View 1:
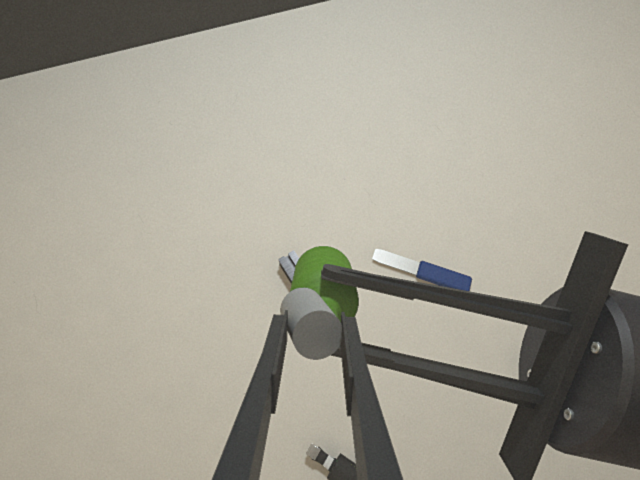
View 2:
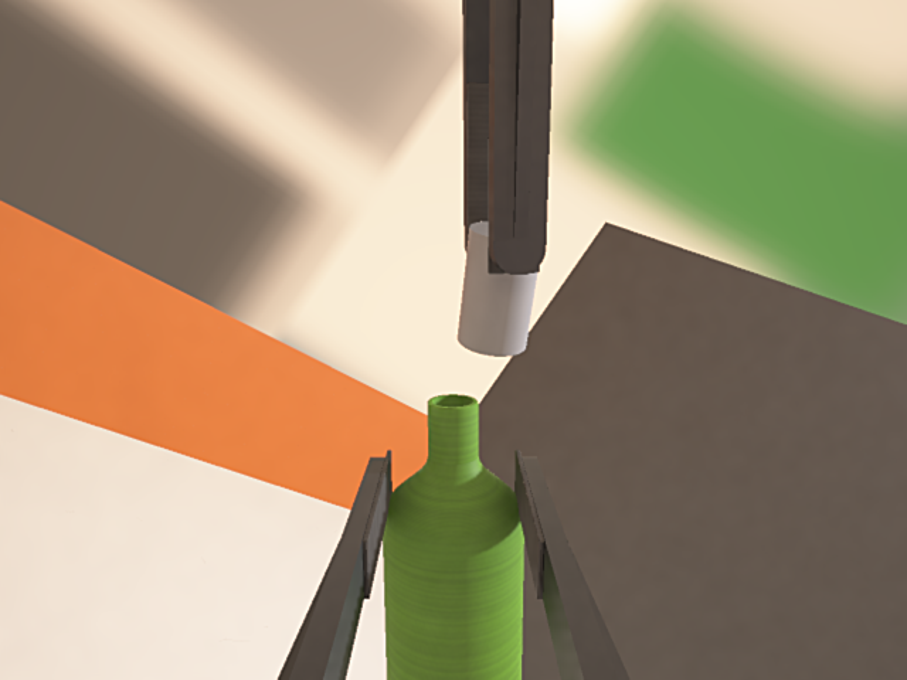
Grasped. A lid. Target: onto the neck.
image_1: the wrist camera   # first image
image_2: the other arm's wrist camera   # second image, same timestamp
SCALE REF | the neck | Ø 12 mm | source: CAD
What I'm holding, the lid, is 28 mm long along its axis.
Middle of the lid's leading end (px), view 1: [301, 308]
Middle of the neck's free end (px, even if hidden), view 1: [324, 325]
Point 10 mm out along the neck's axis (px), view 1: [324, 335]
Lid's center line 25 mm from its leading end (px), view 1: [315, 331]
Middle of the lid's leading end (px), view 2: [491, 342]
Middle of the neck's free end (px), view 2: [452, 400]
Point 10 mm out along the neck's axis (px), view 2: [452, 359]
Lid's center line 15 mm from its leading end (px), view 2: [499, 285]
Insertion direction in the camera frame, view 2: [0.00, 0.98, 0.19]
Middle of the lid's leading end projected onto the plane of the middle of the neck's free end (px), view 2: [491, 387]
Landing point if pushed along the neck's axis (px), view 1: [302, 298]
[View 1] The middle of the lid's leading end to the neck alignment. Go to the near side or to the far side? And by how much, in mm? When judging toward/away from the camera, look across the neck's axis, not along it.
Far side, 11.8 mm
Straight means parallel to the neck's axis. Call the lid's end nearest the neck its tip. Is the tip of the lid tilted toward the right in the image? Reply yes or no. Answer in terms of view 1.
no
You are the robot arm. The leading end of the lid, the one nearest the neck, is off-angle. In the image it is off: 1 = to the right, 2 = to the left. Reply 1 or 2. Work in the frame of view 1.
2
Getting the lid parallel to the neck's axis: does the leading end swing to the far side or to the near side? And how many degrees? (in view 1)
Near side, 4 deg
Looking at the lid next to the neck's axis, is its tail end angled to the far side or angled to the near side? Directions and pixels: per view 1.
Near side
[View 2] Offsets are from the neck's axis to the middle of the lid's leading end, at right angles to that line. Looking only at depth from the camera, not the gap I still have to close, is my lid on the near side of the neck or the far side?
It's on the far side.
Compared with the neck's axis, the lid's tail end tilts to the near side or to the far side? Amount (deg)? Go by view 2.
Near side, 12 deg
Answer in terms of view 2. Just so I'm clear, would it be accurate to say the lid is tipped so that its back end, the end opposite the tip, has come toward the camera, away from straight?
Yes
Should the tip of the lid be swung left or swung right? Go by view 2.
It should be swung right.
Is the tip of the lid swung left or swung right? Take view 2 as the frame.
It's swung left.
